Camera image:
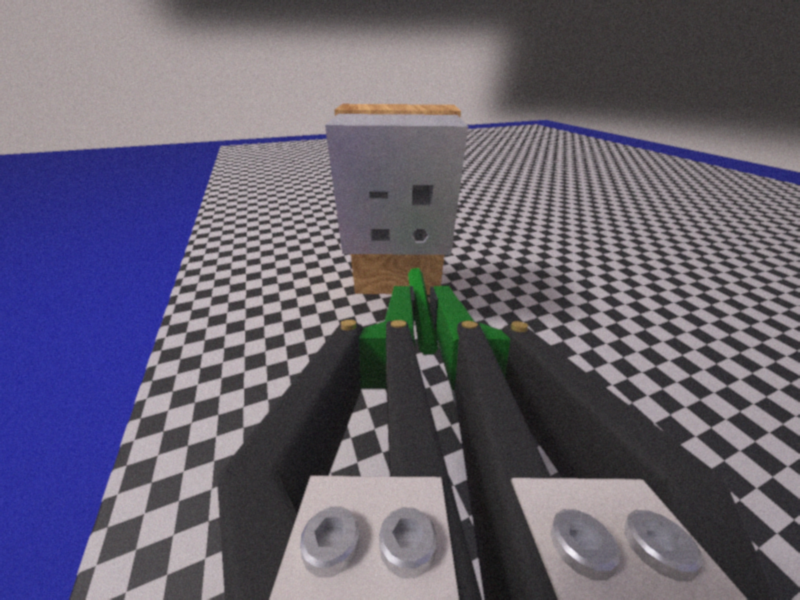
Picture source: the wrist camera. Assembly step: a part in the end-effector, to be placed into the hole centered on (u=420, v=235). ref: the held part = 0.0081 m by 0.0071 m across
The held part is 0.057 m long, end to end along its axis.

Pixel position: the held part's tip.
(415, 273)
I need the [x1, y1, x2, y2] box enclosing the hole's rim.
[412, 229, 427, 241]
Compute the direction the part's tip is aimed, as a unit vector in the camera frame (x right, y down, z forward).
[-0.06, -0.60, 0.80]
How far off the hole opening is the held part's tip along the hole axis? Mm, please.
13.8 mm
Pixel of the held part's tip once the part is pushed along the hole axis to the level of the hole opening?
(414, 260)
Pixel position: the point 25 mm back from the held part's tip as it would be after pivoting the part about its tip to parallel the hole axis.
(416, 302)
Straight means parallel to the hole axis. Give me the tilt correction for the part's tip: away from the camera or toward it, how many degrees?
Toward the camera, 2°
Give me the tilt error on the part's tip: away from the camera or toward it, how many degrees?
Away from the camera, 2°
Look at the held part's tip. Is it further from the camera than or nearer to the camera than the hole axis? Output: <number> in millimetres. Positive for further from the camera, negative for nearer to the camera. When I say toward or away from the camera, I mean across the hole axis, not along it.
15.6
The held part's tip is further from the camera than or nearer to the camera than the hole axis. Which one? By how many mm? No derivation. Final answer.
15.6 mm further
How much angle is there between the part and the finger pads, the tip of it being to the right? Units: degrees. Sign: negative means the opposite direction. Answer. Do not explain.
-4
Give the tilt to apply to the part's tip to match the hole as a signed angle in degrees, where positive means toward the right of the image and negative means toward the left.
+4°
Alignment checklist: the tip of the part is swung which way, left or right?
left
